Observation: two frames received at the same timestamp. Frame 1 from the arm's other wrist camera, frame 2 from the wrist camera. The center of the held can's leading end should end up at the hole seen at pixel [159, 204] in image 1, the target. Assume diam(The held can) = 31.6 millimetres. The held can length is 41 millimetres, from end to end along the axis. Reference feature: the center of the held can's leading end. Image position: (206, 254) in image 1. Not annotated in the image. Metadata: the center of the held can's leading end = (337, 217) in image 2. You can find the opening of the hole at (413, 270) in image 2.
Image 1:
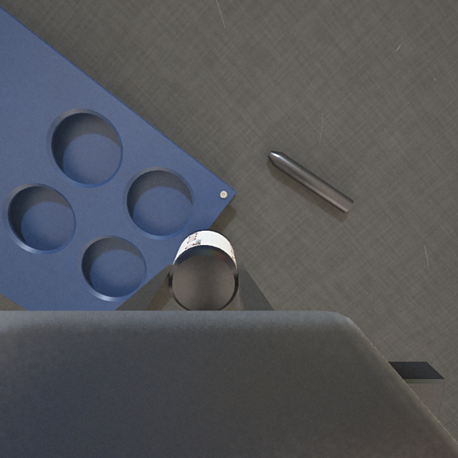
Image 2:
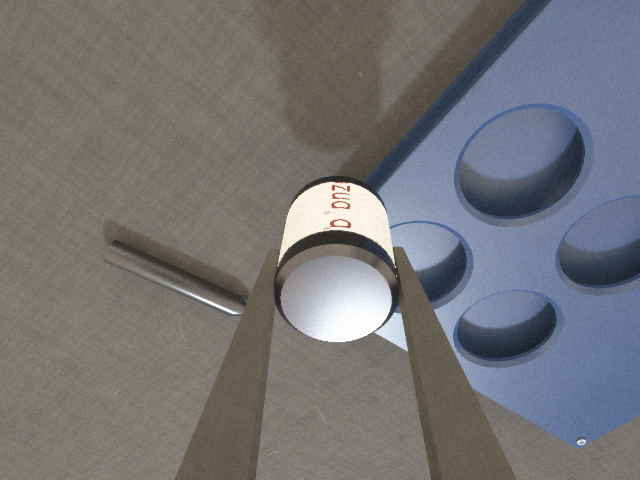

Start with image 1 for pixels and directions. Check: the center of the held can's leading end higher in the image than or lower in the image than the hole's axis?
lower
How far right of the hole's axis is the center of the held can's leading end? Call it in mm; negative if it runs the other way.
28.0
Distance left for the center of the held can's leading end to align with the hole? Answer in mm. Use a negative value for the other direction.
28.0
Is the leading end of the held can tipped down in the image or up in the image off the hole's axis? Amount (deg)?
1.4 degrees up
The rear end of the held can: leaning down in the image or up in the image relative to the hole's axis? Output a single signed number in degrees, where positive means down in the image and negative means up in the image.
1.4
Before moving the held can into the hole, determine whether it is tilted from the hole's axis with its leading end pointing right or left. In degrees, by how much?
1.2 degrees left
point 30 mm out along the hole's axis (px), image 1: (145, 211)
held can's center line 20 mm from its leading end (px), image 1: (205, 267)
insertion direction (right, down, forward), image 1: [-0.01, -0.22, 0.98]
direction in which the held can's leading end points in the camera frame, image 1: [-0.03, -0.25, 0.97]
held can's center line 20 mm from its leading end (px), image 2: (336, 253)
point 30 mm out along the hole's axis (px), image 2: (427, 328)
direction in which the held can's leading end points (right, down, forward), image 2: [0.04, -0.54, 0.84]
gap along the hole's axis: 8.9 mm
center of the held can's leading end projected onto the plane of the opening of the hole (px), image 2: (337, 204)
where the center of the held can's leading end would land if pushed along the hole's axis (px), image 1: (207, 250)
